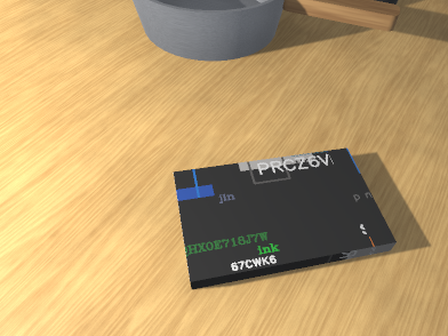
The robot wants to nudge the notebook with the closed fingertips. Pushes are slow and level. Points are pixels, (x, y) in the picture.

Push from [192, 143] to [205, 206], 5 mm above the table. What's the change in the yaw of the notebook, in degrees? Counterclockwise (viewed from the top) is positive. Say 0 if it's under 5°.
23
